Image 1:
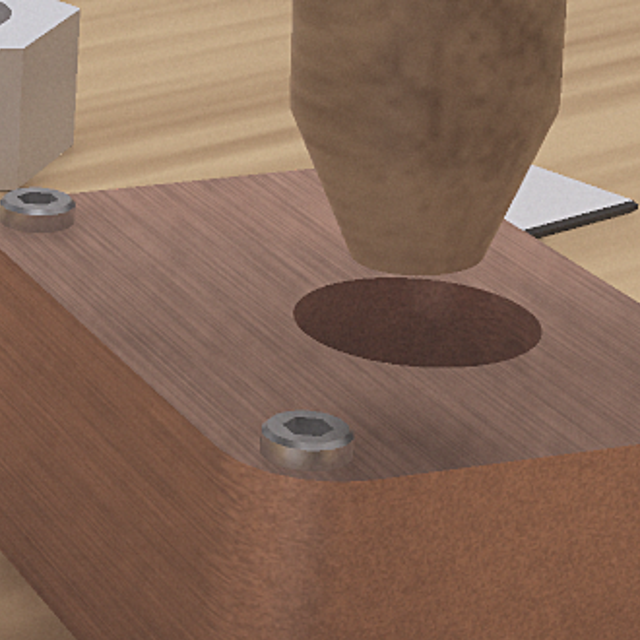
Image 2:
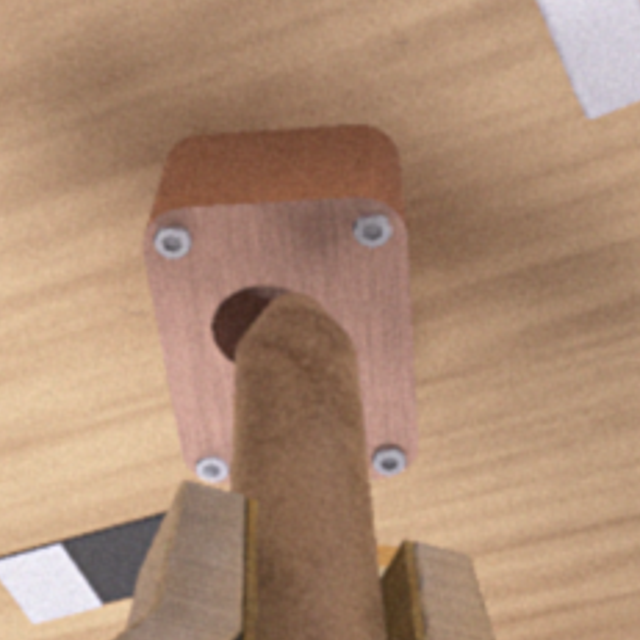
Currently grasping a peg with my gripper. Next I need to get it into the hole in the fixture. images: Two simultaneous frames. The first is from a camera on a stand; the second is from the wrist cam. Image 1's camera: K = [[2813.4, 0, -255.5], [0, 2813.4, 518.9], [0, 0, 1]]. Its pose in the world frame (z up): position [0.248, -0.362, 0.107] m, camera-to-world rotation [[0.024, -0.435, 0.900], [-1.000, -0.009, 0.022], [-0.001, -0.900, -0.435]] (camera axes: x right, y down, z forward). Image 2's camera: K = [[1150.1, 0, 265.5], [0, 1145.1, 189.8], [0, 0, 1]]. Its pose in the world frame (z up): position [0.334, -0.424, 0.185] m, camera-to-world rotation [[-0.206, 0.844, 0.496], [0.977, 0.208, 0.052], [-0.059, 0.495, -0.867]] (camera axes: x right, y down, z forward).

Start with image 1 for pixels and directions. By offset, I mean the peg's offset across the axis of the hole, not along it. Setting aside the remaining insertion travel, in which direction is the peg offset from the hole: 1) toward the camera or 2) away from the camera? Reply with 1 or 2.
1
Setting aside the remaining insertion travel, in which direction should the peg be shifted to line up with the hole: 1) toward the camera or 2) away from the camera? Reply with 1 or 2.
2
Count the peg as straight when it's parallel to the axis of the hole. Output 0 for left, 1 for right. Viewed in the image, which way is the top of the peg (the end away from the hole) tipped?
0
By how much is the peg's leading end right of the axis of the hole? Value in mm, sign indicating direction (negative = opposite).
-0.5
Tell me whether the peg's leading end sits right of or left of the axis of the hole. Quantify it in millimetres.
0.5 mm left
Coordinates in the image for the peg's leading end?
(416, 252)
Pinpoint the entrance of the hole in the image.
(416, 320)
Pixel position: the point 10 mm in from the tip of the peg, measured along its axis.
(422, 119)
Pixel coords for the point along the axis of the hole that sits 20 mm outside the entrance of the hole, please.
(444, 69)
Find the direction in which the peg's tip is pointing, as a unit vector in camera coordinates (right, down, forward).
[0.06, 0.90, 0.42]
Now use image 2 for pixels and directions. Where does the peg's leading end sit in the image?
(294, 316)
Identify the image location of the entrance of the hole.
(265, 330)
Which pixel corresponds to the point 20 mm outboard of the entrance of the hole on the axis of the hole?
(258, 406)
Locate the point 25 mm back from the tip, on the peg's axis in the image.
(298, 424)
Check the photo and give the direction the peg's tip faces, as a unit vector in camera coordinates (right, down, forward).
[0.00, -0.51, 0.86]
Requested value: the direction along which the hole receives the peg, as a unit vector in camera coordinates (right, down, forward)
[0.06, -0.49, 0.87]
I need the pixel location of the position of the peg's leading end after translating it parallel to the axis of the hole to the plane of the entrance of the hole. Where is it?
(297, 282)
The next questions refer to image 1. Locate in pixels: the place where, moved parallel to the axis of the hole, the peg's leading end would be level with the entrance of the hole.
(403, 375)
